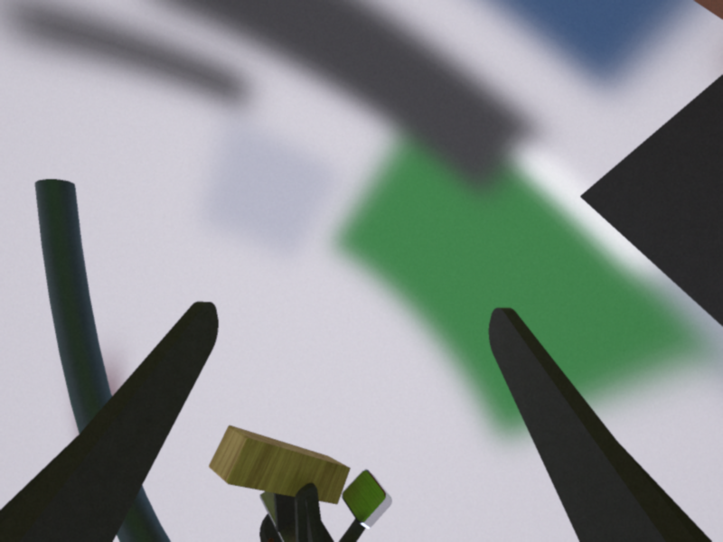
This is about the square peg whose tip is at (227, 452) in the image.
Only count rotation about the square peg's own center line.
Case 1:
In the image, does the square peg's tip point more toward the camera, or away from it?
toward
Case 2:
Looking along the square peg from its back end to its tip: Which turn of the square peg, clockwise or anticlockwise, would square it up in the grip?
anticlockwise
